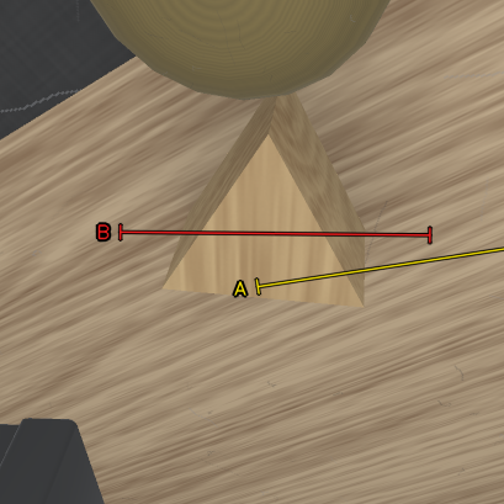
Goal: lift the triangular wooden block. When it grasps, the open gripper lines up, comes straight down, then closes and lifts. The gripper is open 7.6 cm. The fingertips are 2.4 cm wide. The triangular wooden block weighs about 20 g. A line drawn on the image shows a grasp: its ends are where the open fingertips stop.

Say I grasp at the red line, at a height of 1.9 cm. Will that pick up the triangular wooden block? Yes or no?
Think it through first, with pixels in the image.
Open fingertips: [120, 232] and [429, 235]
Way in: clear.
The fingers overlap it by 1.4 cm from their tips.
Width at the pads: 4.7 cm
Once gripped, the pads press on it head-on.
Weight: about 20 g
Center of mass: [272, 209], 0.8 cm horizontally from the middle of where it's gripped
The pads can hold that.
Answer: Yes
